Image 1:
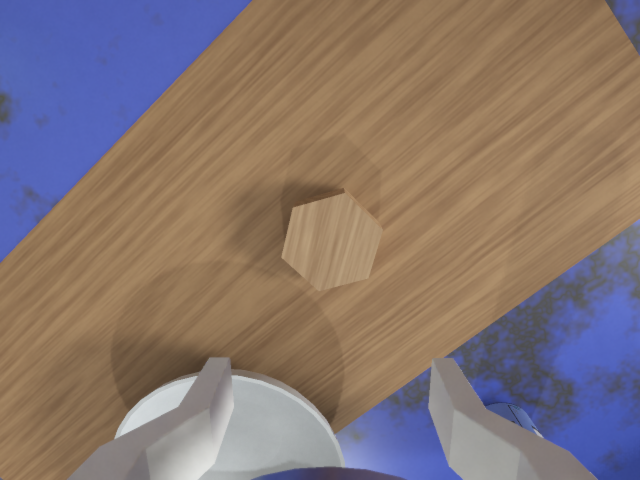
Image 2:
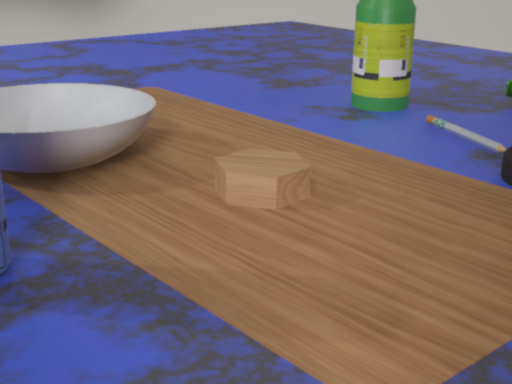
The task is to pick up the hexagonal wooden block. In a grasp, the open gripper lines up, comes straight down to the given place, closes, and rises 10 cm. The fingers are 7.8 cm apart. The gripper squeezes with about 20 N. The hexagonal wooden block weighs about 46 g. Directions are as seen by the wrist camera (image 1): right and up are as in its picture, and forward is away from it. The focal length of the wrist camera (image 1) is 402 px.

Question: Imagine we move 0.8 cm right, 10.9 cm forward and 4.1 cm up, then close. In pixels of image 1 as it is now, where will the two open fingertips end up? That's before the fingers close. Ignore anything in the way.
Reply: (279, 263) and (397, 263)

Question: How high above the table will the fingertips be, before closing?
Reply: 3.2 cm

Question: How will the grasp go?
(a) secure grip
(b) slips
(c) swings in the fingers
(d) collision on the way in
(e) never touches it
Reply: e

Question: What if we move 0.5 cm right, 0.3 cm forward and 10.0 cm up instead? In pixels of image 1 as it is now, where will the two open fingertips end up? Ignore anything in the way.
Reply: (245, 133) and (439, 131)
